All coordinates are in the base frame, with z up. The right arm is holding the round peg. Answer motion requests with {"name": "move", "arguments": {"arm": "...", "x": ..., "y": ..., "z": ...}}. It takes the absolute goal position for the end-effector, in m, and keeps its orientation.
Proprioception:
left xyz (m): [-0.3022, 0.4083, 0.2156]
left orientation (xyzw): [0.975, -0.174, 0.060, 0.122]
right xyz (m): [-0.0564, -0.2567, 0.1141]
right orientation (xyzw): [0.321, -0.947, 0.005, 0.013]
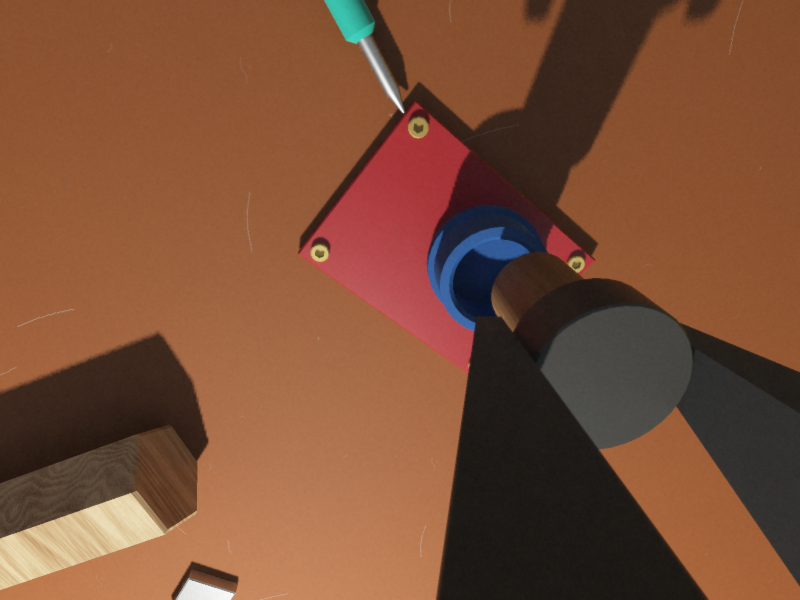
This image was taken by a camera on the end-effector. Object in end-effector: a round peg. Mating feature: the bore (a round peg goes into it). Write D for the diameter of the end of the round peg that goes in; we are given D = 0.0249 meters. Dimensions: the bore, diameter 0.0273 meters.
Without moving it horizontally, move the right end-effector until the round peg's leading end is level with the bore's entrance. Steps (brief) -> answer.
Now at [-0.0564, -0.2567, 0.1141]
Move by [0.0000, 0.0000, -0.0087]
x: -0.0564 + 0.0000 = -0.0564
y: -0.2567 + 0.0000 = -0.2567
z: 0.1141 - 0.0087 = 0.1054
So: {"name": "move", "arguments": {"arm": "right", "x": -0.0564, "y": -0.2567, "z": 0.1054}}
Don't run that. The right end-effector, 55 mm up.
{"name": "move", "arguments": {"arm": "right", "x": -0.0564, "y": -0.2567, "z": 0.1691}}
